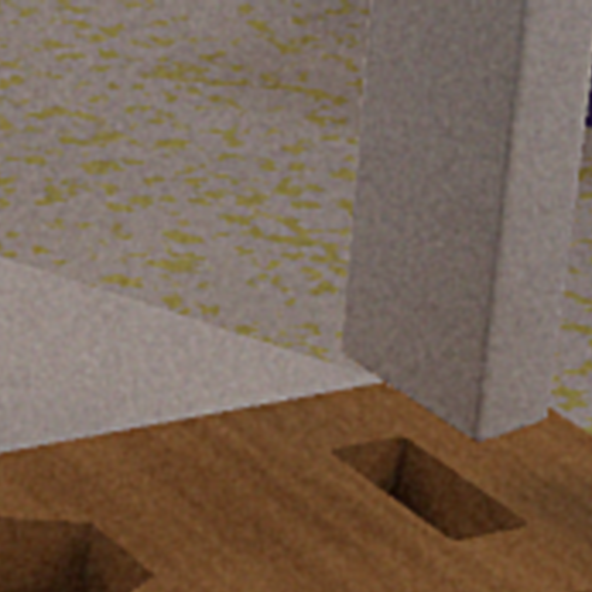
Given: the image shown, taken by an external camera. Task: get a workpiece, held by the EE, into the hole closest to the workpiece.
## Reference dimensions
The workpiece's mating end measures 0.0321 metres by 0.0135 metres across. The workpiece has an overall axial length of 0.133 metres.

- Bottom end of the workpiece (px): (441, 388)
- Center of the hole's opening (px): (427, 487)
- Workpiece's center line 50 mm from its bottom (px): (476, 60)
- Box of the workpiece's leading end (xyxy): [346, 336, 538, 443]
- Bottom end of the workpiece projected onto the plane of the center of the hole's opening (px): (427, 486)
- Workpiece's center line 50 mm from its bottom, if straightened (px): (490, 49)

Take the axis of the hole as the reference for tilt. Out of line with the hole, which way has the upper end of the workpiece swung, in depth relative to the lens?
Toward the lens

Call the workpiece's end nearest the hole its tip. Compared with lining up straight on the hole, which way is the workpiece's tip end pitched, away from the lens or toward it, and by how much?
Away from the lens, 5°

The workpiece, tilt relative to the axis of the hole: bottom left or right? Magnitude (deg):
Right, 2 degrees

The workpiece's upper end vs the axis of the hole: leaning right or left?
Left

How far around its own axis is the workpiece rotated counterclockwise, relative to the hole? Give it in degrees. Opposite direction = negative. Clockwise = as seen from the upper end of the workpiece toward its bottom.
5

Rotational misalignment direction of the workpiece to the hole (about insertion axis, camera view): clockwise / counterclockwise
counterclockwise

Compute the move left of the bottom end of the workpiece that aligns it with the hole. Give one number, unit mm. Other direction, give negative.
-0.1
